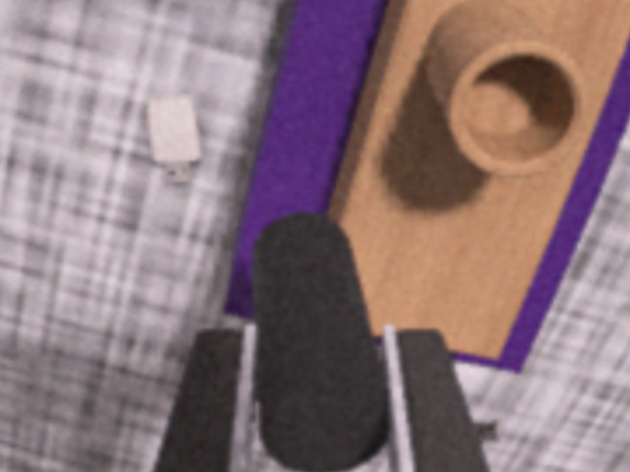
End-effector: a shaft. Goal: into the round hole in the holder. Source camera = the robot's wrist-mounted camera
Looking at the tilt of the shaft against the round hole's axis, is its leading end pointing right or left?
Left

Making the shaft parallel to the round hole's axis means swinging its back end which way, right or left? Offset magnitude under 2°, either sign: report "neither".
Left

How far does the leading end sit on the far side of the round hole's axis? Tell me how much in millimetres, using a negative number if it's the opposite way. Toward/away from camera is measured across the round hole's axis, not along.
15
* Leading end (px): (302, 257)
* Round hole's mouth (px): (521, 112)
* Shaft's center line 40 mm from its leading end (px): (324, 417)
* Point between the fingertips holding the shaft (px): (319, 352)
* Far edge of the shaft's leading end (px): (315, 298)
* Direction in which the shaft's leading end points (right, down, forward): [-0.08, -0.48, 0.87]
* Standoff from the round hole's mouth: 2 mm
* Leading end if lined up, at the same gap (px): (523, 116)
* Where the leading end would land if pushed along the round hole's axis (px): (302, 251)
